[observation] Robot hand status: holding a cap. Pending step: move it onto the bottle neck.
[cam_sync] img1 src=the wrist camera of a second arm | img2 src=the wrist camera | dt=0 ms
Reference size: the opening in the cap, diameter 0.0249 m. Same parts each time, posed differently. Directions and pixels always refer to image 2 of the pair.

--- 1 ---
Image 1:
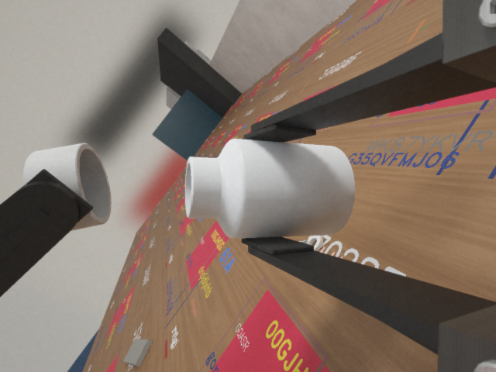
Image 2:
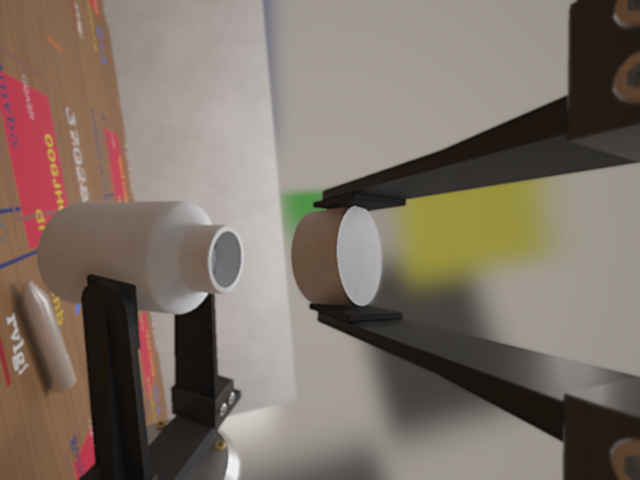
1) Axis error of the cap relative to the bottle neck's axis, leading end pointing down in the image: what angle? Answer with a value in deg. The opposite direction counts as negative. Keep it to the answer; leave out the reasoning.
4.4
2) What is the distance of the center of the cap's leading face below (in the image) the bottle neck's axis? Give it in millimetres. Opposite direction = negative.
-1.9
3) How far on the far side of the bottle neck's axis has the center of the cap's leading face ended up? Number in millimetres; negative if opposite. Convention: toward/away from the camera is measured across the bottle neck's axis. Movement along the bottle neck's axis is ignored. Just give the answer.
0.1

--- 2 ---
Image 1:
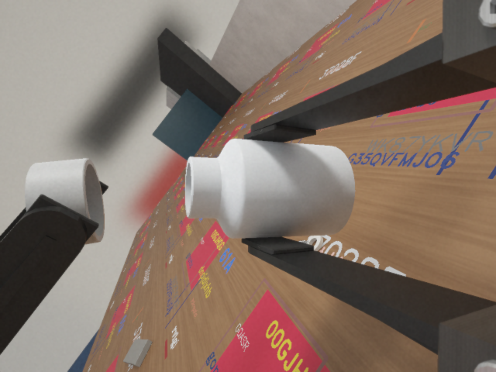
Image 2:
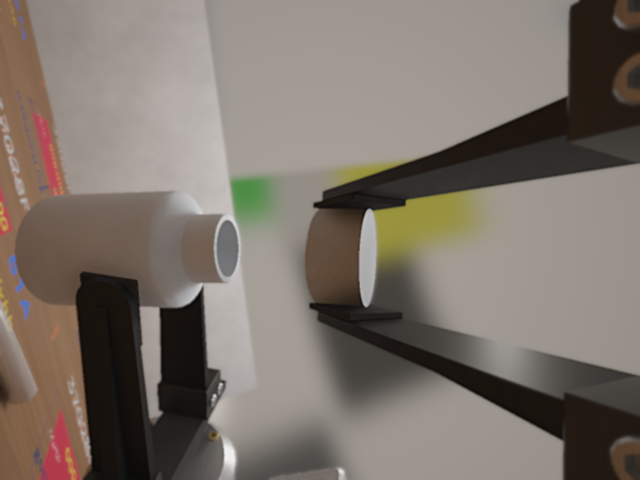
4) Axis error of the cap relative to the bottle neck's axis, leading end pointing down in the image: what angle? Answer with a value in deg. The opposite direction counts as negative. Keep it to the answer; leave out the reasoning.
-2.4
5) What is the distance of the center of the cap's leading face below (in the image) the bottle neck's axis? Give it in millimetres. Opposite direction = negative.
2.5
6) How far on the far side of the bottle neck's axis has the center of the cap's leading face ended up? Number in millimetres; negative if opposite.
-4.3

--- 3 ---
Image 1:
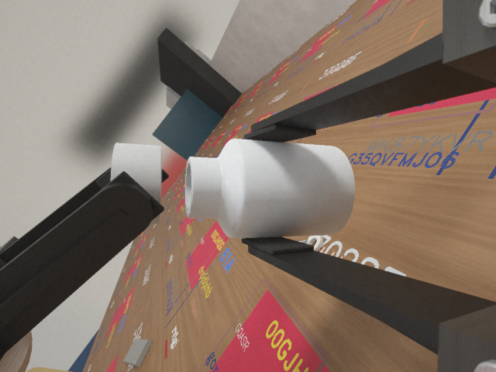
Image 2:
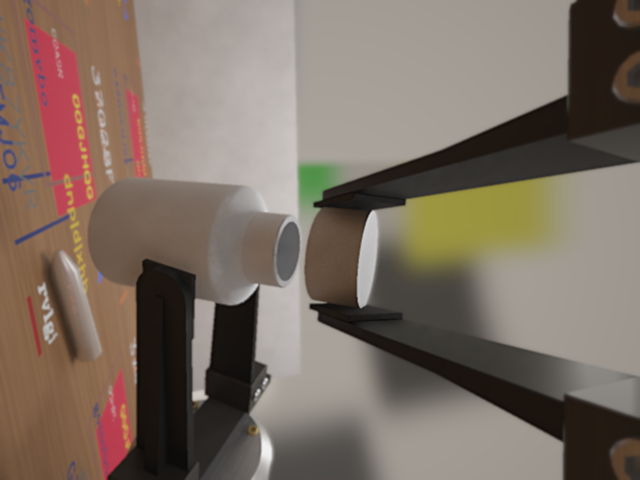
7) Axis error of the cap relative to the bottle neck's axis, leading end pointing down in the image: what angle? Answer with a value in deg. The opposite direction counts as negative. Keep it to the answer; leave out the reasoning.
0.0
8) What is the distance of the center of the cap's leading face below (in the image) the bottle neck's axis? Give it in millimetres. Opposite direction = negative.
-0.6
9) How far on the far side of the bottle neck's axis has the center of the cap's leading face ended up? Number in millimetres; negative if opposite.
0.5

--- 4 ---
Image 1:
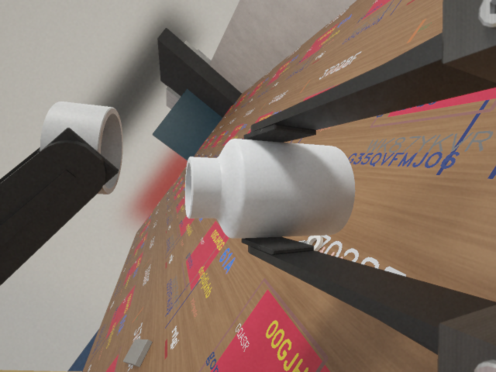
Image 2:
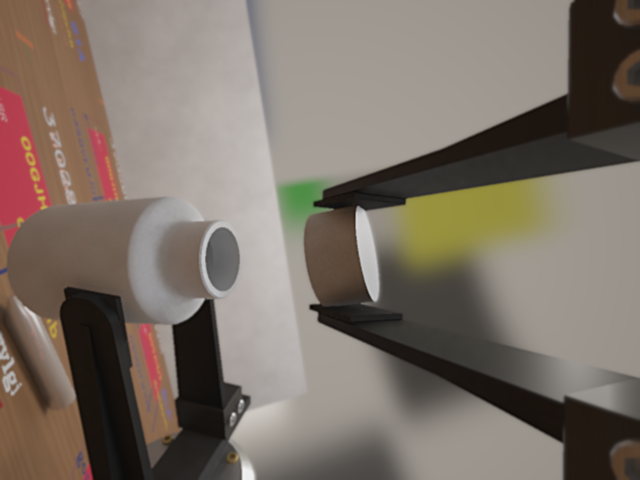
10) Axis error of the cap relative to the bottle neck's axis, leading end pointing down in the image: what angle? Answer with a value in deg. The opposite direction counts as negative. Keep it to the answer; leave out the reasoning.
7.9
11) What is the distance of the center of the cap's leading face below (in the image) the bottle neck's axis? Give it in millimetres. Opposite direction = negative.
0.9
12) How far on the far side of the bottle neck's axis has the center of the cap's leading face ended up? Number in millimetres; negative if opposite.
12.7

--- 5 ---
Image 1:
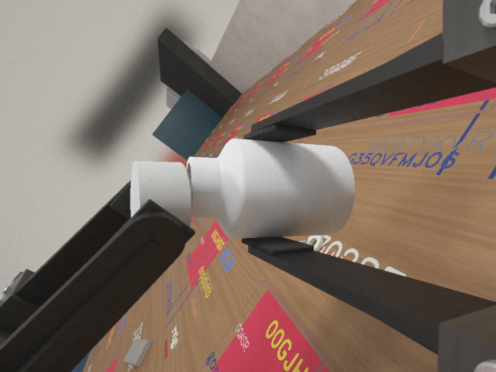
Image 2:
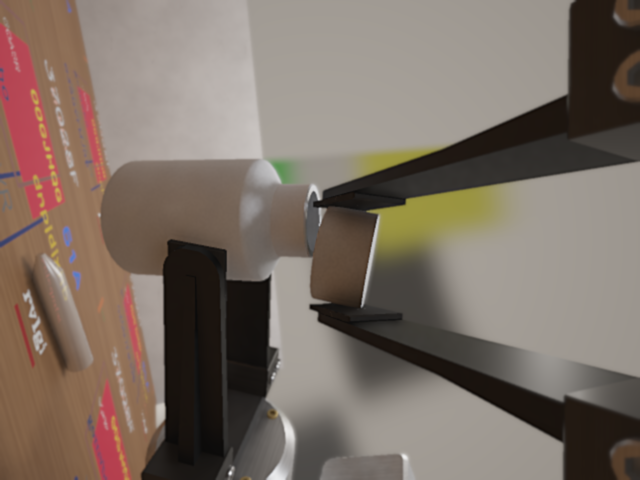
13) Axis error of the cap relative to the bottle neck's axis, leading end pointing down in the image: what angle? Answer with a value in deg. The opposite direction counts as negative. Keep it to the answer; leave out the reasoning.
-8.8
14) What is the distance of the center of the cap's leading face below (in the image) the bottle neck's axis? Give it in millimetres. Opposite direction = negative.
9.5
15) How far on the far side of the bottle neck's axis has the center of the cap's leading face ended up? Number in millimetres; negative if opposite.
-2.5

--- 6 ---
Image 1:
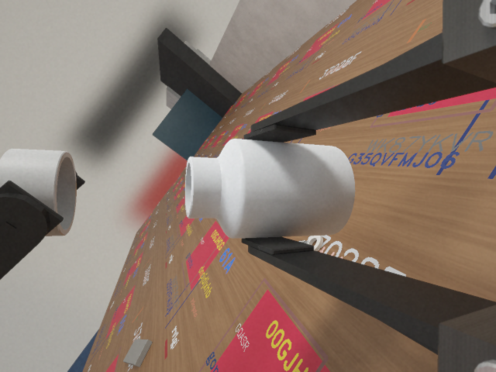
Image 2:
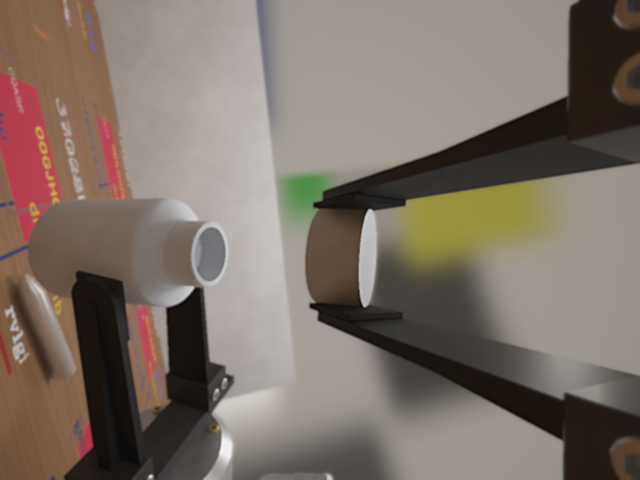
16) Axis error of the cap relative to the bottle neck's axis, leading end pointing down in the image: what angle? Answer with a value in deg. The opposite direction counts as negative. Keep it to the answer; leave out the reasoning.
-1.1
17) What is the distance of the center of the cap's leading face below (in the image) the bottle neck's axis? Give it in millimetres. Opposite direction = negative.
-1.2
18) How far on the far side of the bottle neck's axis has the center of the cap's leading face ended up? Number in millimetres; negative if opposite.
-3.5
